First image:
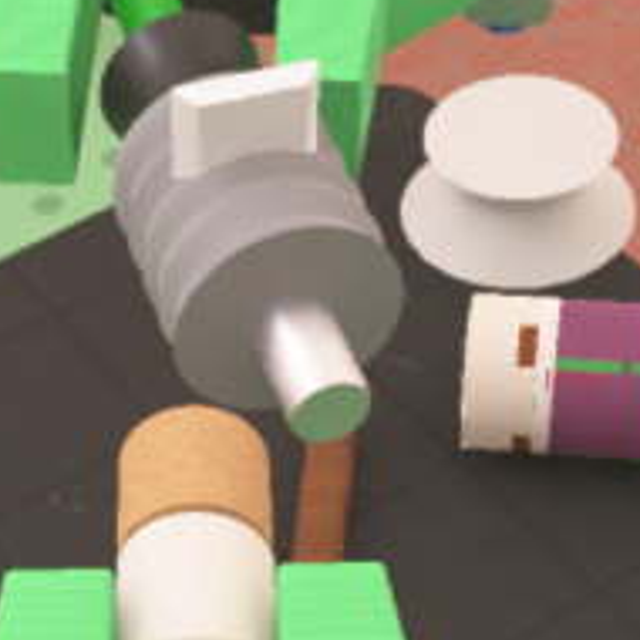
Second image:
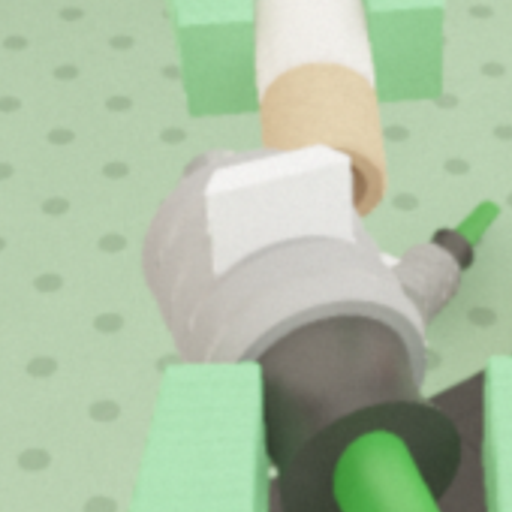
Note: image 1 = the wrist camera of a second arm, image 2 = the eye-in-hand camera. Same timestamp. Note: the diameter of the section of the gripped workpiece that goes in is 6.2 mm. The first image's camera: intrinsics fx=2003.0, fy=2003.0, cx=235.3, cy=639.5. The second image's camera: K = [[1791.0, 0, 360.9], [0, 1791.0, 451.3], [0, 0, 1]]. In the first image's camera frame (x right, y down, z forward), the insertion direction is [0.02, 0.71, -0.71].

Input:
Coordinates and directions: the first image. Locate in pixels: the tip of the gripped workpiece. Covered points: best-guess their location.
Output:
(331, 413)

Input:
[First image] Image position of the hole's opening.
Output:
(194, 461)

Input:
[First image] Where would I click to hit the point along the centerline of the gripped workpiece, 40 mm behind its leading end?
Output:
(174, 72)

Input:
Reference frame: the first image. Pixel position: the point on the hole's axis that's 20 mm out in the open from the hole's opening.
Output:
(191, 297)

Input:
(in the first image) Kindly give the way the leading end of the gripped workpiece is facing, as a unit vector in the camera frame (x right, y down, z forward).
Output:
[0.29, 0.77, -0.57]

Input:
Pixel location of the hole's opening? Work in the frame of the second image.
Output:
(327, 189)

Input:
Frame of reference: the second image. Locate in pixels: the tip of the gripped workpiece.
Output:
(212, 178)

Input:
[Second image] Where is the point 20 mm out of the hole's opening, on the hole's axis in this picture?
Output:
(346, 364)

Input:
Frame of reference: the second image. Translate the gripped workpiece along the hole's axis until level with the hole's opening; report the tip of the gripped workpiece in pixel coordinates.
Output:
(212, 170)

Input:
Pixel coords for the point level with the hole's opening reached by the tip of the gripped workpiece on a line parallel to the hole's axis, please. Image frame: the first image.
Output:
(332, 421)

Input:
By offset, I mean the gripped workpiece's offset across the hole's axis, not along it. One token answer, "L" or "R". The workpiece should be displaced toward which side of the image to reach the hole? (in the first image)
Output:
L

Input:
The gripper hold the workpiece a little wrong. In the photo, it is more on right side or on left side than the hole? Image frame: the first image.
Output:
Right side

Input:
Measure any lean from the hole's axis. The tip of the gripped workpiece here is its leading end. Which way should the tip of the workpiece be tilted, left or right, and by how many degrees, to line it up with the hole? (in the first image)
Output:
Left, 15 degrees

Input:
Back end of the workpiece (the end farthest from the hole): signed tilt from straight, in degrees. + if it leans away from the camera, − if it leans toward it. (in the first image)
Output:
-9°

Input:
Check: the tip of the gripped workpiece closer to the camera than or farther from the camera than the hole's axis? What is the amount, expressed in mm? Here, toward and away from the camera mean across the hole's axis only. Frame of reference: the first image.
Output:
closer, 2.9 mm

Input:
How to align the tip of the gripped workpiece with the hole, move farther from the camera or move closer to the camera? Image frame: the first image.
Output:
farther

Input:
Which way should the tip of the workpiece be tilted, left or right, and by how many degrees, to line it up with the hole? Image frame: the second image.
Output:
Right, 16 degrees

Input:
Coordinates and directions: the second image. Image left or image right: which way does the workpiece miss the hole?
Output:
Image left

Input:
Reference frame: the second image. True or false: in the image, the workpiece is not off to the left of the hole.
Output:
False
